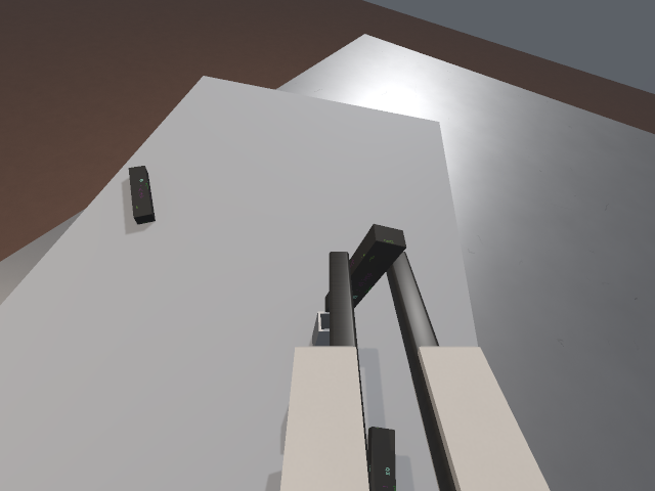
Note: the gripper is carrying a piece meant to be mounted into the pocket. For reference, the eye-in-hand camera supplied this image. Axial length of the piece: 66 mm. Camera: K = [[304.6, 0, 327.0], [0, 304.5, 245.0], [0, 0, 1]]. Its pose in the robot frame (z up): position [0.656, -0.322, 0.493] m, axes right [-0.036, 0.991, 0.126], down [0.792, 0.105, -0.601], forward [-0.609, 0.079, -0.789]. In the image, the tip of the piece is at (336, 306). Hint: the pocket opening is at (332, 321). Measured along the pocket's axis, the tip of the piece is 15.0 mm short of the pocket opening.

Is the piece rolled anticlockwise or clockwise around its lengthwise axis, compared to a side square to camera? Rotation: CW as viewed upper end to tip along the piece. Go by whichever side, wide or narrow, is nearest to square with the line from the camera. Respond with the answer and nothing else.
Anticlockwise
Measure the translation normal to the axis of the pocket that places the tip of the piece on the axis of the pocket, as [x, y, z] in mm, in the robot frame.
[2.5, 0.0, 0.0]
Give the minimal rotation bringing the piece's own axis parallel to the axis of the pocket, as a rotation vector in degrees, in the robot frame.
[11, 2, 0]
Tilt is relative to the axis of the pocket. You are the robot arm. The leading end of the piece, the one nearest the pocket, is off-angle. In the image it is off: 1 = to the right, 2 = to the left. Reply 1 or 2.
2
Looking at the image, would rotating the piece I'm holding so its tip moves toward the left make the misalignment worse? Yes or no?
Yes
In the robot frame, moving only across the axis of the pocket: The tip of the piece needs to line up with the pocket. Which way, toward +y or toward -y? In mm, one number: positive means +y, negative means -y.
0
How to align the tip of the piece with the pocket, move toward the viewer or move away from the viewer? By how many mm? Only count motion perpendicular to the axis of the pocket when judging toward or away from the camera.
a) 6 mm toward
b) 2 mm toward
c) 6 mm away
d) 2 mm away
b
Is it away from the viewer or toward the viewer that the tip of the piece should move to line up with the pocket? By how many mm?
Toward, 2 mm
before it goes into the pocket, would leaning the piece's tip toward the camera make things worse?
yes
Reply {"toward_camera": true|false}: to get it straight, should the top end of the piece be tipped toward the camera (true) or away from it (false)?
{"toward_camera": true}
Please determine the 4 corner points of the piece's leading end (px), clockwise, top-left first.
(324, 297), (347, 300), (348, 315), (325, 312)
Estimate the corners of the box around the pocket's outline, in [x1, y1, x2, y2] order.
[320, 313, 345, 329]
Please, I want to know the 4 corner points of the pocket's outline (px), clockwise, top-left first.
(320, 313), (343, 313), (345, 328), (321, 329)
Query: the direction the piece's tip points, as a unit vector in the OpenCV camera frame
[-0.32, 0.60, 0.74]
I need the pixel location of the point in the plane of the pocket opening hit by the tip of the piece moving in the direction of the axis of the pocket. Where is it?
(332, 317)
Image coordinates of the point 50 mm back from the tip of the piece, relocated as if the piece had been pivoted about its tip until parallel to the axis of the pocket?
(353, 256)
